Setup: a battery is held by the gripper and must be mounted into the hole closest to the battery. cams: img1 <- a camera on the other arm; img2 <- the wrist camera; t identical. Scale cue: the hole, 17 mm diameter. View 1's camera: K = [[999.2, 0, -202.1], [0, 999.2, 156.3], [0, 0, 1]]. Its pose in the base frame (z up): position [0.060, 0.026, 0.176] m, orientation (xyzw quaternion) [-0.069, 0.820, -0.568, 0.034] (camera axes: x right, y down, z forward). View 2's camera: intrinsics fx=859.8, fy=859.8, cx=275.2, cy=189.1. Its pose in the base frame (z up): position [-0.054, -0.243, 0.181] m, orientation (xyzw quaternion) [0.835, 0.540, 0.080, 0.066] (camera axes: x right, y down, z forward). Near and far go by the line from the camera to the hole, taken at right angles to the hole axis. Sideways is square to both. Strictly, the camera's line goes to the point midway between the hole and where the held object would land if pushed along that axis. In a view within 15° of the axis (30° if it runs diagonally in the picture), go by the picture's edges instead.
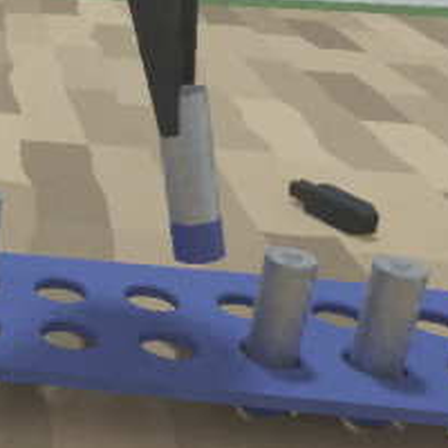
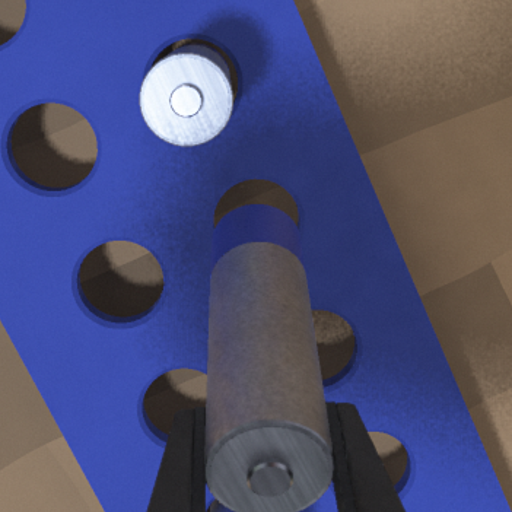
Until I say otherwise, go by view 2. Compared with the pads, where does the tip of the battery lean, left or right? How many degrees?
right, 0.8 degrees
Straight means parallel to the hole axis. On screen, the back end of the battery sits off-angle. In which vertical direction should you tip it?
Up
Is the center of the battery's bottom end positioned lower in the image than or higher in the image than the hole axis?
higher
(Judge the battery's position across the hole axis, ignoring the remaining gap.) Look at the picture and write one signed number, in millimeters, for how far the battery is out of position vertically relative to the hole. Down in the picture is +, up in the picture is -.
-4 mm
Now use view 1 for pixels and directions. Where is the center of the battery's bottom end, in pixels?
(199,256)
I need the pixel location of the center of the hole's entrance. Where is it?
(169,342)
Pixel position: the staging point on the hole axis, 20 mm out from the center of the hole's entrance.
(179,284)
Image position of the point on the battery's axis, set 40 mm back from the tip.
(183,124)
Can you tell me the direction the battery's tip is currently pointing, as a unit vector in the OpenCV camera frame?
[0.19, 0.96, 0.20]
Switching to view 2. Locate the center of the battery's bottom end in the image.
(256,242)
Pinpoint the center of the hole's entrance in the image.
(256,222)
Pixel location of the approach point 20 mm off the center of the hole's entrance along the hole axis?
(261,249)
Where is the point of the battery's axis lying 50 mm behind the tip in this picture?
(269,472)
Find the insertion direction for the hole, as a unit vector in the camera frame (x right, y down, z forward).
[-0.06, -0.20, 0.98]
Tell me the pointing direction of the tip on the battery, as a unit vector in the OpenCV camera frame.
[-0.05, -0.45, 0.89]
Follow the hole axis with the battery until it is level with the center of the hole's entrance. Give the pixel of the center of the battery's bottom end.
(250,203)
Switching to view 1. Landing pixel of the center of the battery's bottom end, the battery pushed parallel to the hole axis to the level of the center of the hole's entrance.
(183,344)
